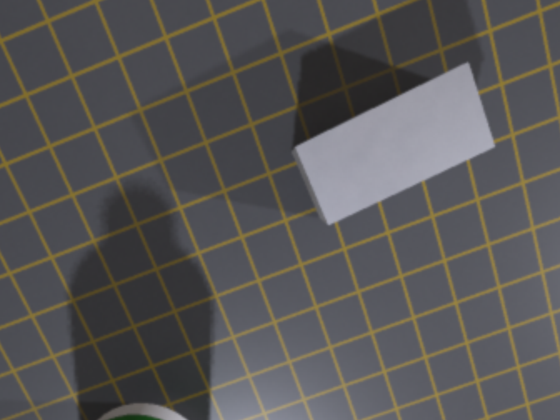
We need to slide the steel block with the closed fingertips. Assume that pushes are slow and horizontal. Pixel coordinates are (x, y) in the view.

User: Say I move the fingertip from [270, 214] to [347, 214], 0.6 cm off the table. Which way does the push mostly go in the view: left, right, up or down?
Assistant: right

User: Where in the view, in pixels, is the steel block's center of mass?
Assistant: [385, 149]

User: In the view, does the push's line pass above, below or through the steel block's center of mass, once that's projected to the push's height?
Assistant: Below it

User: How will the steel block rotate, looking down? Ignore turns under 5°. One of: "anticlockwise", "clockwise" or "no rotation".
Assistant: anticlockwise
